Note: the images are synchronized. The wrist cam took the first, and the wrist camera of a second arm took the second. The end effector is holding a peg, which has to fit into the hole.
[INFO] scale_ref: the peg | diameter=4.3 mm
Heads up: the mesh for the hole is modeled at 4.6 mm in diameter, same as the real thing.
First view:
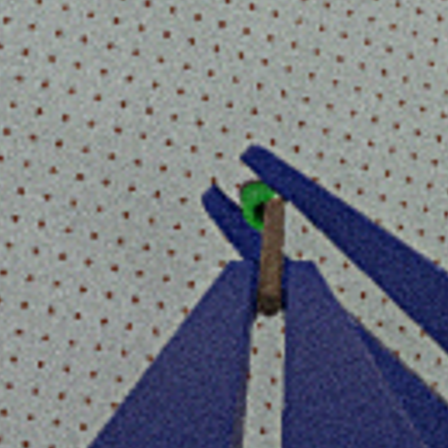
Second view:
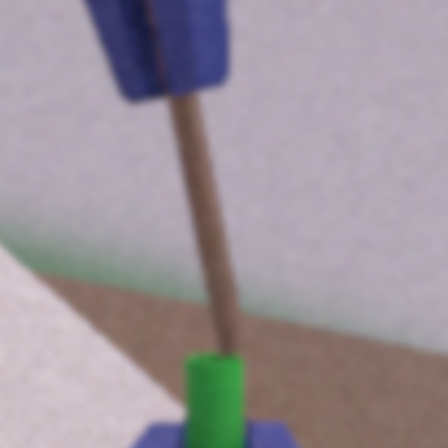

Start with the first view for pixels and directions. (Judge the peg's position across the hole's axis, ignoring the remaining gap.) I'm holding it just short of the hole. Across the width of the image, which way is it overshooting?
To the right.
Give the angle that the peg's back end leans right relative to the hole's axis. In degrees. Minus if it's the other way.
-6
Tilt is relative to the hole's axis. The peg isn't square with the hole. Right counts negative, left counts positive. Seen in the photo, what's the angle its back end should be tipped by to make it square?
-6°
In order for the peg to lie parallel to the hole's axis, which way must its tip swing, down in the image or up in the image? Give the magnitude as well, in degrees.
Down, 8 degrees
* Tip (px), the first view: (275, 206)
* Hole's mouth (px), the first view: (263, 212)
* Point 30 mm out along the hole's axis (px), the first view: (276, 241)
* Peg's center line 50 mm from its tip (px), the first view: (269, 299)
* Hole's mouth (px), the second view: (213, 357)
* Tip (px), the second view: (233, 351)
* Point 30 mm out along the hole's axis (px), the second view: (211, 136)
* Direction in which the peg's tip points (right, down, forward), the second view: [0.19, 0.94, 0.28]
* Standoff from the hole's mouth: 1.0 mm
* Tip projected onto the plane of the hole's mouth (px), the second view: (233, 358)
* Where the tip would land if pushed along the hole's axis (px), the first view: (275, 205)
